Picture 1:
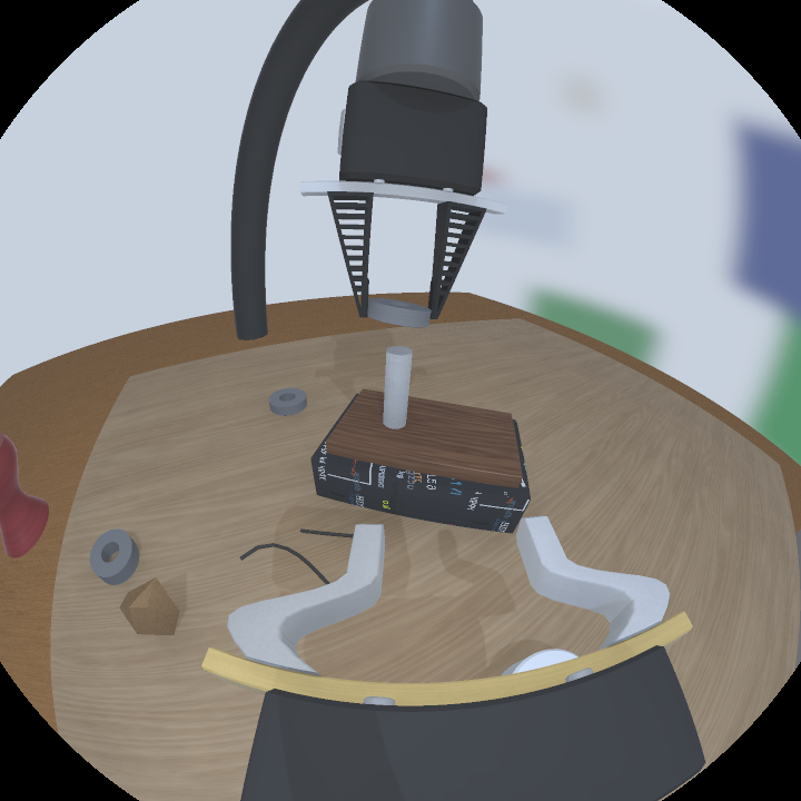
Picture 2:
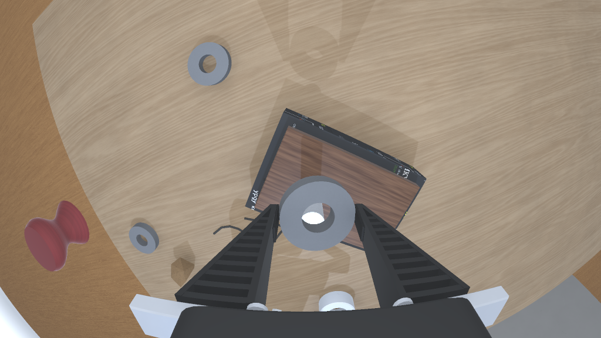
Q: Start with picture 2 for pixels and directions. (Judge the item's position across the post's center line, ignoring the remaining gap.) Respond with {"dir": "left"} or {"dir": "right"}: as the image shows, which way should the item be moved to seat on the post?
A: {"dir": "left"}
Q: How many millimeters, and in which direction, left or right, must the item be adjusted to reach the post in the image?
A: 2 mm, left
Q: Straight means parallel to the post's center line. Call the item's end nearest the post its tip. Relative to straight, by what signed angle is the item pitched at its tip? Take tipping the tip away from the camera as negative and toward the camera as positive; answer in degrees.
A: -3°
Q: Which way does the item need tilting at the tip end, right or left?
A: Right
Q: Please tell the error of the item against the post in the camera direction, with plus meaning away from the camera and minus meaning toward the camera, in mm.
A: -15 mm
